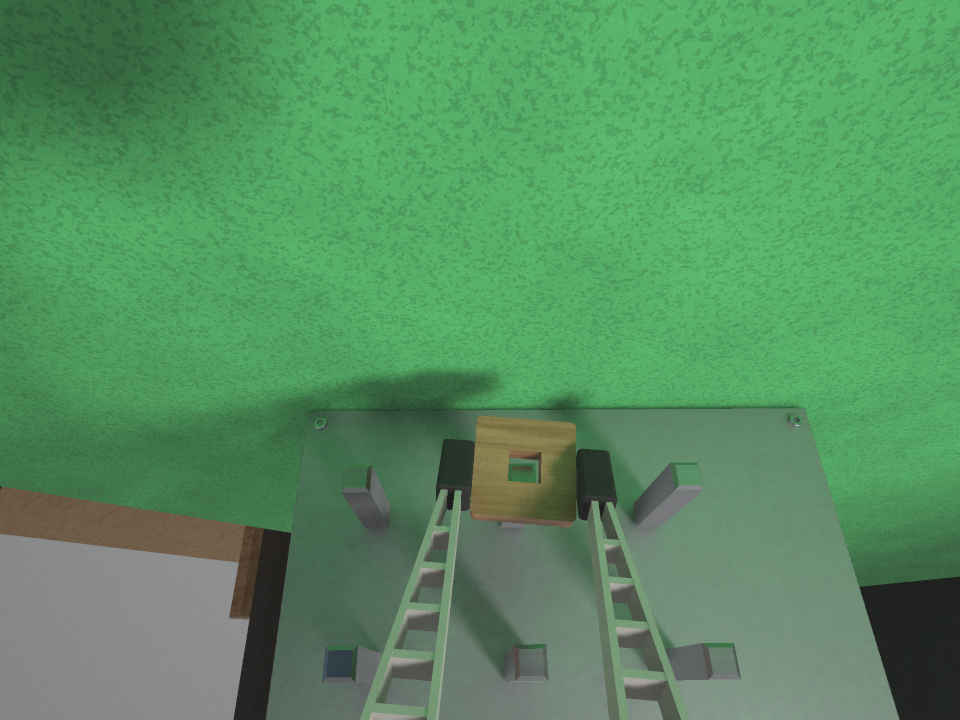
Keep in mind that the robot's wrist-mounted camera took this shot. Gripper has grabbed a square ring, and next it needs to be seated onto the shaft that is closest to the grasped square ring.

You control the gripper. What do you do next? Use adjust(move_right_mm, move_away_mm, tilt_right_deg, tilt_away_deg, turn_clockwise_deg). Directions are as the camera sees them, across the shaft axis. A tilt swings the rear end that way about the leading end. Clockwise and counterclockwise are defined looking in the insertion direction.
adjust(0.0, 0.0, -1, 0, -5)

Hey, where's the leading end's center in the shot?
(522, 473)

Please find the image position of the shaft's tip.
(522, 476)

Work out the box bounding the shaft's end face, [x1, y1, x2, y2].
[511, 465, 533, 486]

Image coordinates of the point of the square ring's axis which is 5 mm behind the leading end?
(524, 467)

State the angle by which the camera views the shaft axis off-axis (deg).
18

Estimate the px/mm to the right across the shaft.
3.7

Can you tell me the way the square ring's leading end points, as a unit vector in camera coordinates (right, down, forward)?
[-0.02, 0.48, 0.88]

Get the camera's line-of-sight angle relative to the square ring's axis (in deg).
19

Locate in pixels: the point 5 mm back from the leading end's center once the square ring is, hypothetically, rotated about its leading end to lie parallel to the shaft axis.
(524, 467)

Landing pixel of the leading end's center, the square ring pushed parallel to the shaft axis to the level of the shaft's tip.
(522, 476)
